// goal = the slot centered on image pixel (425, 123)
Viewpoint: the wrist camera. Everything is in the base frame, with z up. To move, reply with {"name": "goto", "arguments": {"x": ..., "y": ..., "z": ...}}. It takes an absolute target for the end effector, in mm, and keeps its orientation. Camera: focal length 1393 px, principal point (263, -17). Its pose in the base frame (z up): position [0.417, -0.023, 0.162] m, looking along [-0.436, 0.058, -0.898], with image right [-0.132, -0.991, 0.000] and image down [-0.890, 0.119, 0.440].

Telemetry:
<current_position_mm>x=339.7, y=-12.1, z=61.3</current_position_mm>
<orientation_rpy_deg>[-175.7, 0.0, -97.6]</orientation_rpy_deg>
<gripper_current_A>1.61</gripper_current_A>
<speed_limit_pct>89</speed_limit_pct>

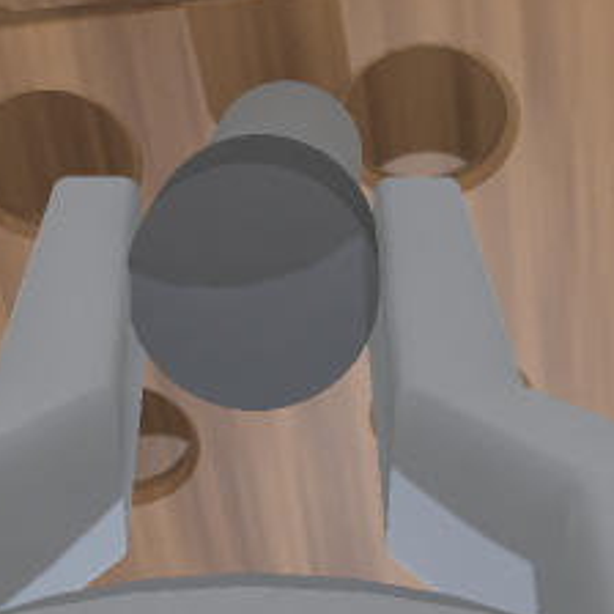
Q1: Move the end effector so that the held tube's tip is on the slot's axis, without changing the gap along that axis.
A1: {"name": "goto", "arguments": {"x": 339.1, "y": -28.2, "z": 61.3}}

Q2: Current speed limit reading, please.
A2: 89%
